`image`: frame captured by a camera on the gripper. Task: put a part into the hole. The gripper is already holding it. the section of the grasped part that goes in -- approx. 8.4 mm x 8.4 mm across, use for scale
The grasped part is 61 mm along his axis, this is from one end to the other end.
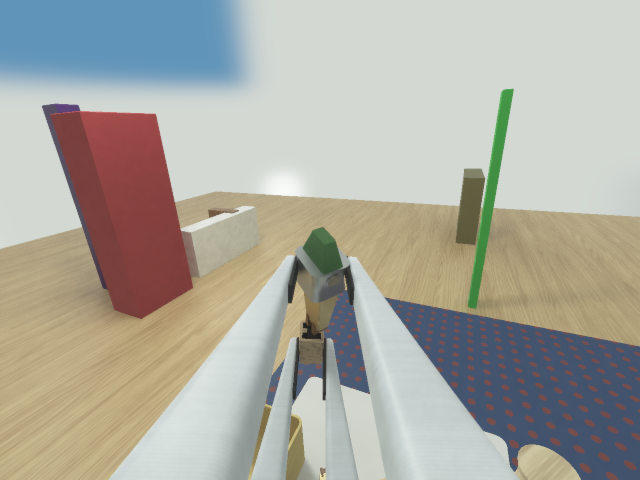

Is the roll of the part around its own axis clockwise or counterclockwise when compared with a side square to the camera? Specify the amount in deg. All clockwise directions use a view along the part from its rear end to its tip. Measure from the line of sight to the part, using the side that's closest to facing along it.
Counterclockwise, 34°
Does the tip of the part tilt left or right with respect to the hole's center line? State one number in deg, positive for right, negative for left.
-1
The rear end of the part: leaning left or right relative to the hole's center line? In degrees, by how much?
Right, 1°
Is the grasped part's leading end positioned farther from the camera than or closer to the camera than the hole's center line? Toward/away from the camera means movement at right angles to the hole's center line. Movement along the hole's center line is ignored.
Farther
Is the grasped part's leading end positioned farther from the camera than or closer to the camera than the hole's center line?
Farther
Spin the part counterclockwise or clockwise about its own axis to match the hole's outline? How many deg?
Clockwise, 31°
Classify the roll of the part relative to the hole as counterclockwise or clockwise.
Counterclockwise
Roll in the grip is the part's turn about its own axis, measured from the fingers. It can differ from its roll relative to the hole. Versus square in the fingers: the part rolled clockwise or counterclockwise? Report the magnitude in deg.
Counterclockwise, 31°
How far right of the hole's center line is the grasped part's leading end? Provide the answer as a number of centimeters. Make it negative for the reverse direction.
0.24
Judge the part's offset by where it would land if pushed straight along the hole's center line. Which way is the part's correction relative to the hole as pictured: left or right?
Left
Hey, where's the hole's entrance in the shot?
(311, 330)
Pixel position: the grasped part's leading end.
(316, 325)
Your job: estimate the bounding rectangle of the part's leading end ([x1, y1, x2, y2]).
[306, 317, 326, 334]
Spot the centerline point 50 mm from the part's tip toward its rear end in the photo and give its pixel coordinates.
(322, 256)
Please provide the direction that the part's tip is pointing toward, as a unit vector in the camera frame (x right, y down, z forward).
[-0.05, 0.75, 0.65]
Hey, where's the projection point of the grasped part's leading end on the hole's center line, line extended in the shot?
(311, 328)
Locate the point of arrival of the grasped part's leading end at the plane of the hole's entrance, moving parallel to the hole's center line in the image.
(316, 328)
